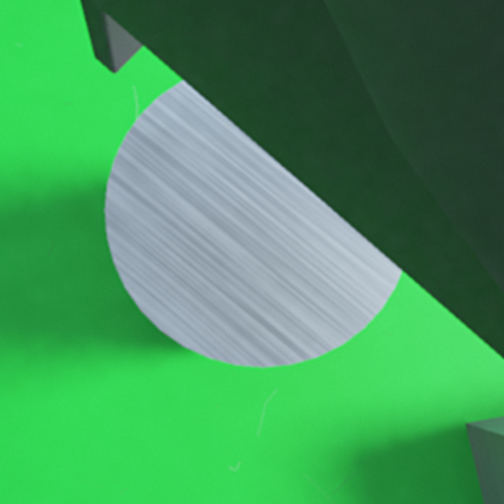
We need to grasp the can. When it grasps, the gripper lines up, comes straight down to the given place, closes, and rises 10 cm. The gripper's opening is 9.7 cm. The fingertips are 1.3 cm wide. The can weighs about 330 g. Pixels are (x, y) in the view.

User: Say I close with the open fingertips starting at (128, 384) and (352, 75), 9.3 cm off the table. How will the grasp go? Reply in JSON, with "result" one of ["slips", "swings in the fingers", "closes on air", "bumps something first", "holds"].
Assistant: {"result": "holds"}
